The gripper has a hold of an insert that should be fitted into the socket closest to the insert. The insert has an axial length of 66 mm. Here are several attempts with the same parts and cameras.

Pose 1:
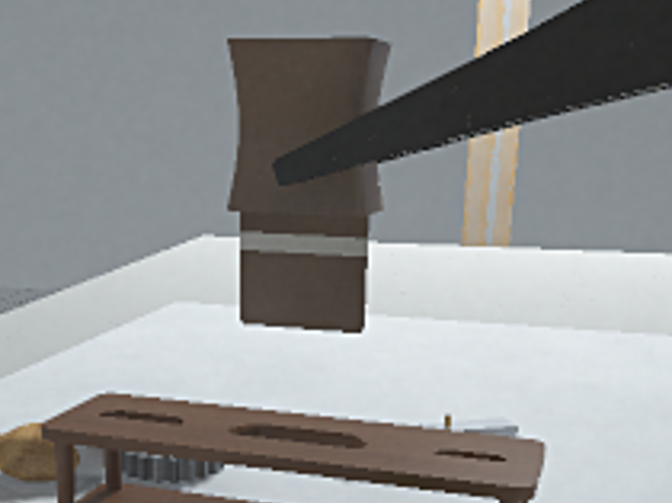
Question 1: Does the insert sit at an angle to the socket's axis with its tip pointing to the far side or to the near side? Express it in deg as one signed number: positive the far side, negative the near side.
0
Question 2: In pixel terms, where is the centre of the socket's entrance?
x=298, y=435

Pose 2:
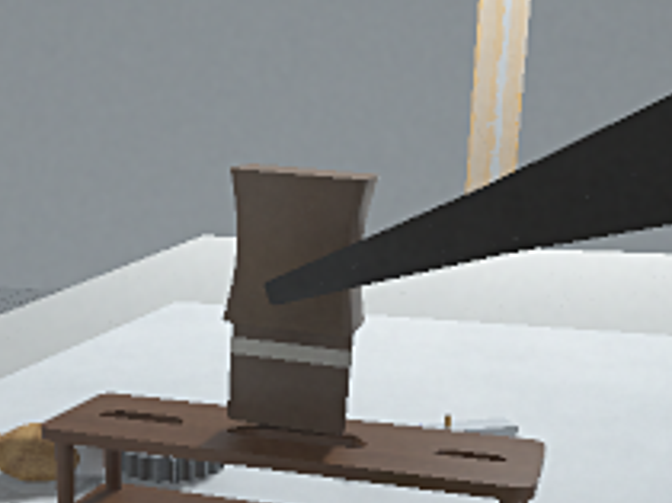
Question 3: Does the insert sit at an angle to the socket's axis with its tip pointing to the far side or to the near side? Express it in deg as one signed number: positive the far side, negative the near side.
1
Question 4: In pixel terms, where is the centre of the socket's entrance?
x=298, y=435

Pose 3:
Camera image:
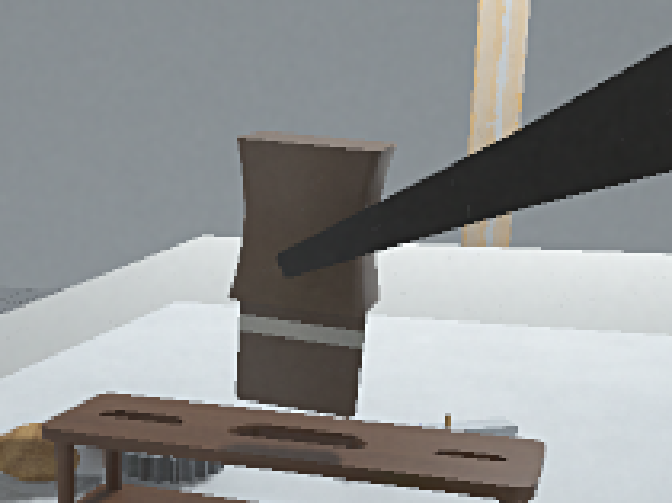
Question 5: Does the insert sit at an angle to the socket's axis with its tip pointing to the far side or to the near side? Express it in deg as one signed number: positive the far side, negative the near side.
4
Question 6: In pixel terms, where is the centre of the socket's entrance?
x=298, y=435

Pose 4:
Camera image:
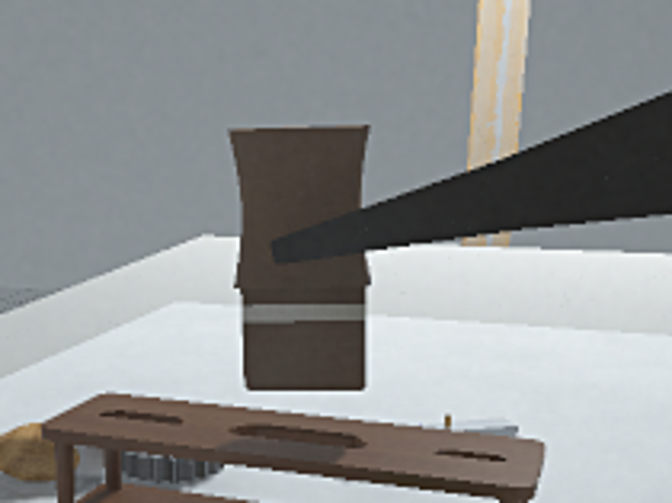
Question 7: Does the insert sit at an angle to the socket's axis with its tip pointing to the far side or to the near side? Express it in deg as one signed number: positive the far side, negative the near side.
0
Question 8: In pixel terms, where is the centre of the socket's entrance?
x=298, y=435

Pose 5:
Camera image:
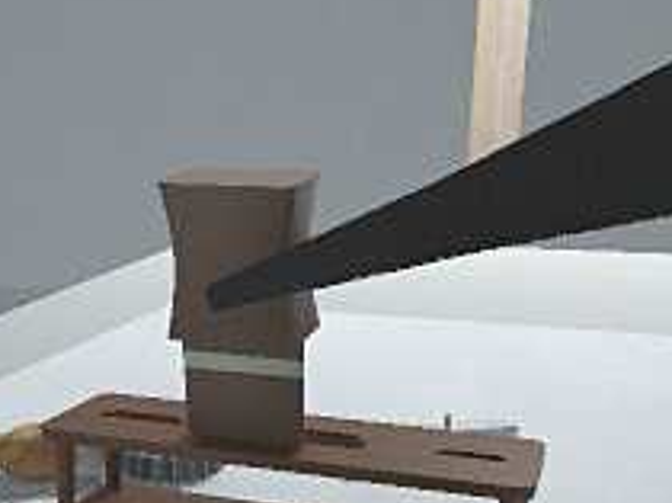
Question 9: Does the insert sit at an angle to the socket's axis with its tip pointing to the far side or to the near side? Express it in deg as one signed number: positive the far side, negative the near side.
6
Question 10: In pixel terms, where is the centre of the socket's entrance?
x=298, y=435

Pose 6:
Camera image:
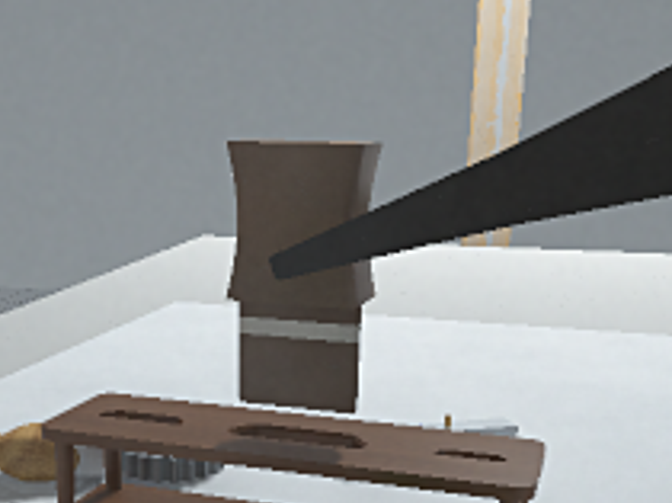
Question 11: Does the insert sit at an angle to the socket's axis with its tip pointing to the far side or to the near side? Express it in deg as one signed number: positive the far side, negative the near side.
0
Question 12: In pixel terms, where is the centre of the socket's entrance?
x=298, y=435

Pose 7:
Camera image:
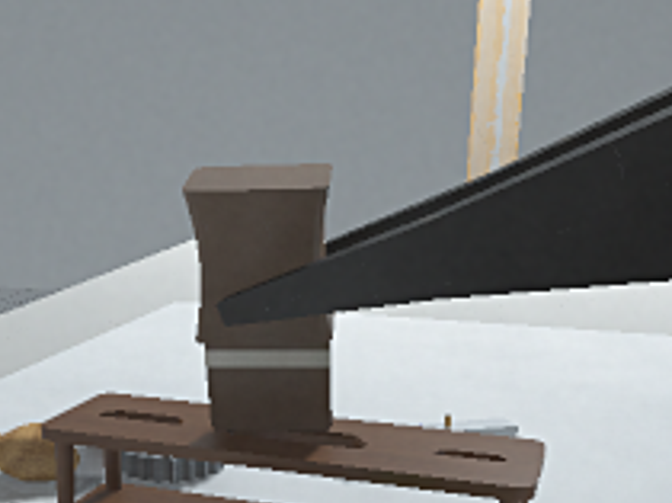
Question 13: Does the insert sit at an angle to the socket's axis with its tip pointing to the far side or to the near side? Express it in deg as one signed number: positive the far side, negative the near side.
11
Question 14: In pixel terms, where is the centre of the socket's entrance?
x=298, y=435
